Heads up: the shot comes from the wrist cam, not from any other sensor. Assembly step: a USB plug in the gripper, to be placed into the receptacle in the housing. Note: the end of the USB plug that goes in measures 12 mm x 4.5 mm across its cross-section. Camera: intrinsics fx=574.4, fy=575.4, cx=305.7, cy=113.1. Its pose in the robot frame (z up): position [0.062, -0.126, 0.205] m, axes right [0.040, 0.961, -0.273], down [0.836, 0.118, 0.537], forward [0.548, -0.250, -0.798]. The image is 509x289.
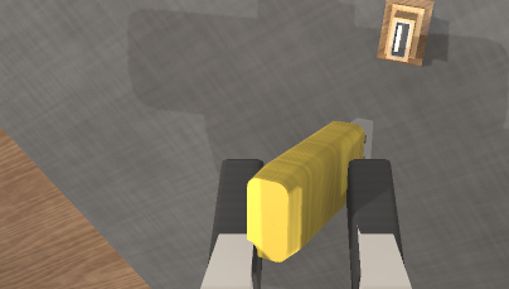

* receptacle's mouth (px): (400, 39)
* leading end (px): (363, 141)
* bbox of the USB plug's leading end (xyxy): [353, 117, 373, 165]
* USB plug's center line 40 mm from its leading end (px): (290, 201)
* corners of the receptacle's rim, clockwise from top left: (396, 22), (410, 24), (403, 57), (390, 55)
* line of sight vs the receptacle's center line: 15°
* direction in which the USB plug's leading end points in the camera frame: [0.44, -0.24, 0.87]
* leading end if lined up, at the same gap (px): (369, 108)
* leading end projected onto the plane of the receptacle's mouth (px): (395, 63)
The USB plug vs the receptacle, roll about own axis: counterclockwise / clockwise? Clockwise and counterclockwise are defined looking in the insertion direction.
counterclockwise
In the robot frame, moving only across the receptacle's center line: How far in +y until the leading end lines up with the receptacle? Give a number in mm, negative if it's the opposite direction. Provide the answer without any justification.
+1
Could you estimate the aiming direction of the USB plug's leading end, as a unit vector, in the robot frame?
[0.29, 0.18, -0.94]
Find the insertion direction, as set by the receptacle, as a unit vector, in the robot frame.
[0.21, -0.02, -0.98]
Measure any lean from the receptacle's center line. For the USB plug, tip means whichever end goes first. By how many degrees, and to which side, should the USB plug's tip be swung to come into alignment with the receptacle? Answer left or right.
12 degrees, left
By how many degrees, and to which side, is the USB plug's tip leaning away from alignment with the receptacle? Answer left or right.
12 degrees, right
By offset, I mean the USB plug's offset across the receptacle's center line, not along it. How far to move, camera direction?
9 mm toward the camera.
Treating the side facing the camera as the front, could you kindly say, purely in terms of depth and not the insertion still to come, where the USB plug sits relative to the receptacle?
Behind it
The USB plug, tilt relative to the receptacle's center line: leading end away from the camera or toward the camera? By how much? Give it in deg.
away, 1°
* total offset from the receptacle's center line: 9 mm
